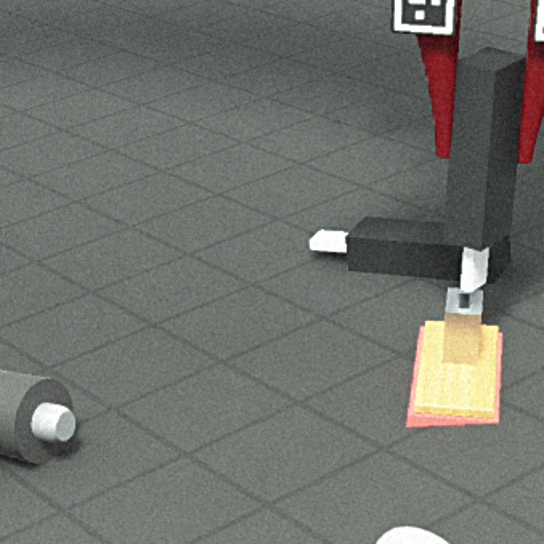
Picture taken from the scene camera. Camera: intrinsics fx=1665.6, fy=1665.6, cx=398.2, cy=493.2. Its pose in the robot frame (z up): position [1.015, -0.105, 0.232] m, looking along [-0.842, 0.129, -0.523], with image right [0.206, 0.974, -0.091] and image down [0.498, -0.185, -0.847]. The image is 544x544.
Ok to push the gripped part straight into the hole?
No. Roll the gripped part 29° counterclockwise, as seen from its tail end. Move the gripped part 0.23 cm left and 0.51 cm to the near side. Then slide it straight in.
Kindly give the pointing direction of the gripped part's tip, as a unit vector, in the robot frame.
[-0.04, -0.13, -0.99]
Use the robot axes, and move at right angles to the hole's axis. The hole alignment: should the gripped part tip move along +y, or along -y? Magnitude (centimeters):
0.36 cm -y
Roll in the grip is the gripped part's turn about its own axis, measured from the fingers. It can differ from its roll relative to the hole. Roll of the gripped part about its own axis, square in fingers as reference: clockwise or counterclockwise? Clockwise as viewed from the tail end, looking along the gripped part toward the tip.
Clockwise
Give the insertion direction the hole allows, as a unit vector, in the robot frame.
[-0.04, -0.13, -0.99]
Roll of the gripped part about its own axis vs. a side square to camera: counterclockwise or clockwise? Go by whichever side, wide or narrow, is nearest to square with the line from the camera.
Clockwise
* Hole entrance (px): (464, 301)
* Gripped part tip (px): (473, 285)
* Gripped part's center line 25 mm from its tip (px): (479, 206)
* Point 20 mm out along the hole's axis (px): (469, 238)
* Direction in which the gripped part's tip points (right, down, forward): [-0.05, 0.84, 0.53]
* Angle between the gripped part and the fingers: 3°
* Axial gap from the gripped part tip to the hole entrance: 0.29 cm
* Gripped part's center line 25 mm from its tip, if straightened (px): (479, 206)
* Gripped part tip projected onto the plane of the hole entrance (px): (472, 294)
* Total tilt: 0°
